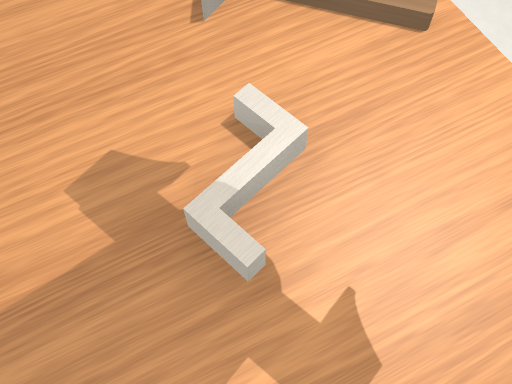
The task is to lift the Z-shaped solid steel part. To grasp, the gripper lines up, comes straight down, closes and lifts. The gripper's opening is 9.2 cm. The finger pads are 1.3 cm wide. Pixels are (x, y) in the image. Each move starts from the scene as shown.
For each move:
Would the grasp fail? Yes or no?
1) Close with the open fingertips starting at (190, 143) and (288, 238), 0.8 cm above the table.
No
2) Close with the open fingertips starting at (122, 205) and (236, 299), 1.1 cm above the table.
Yes
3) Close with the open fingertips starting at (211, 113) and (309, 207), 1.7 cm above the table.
No
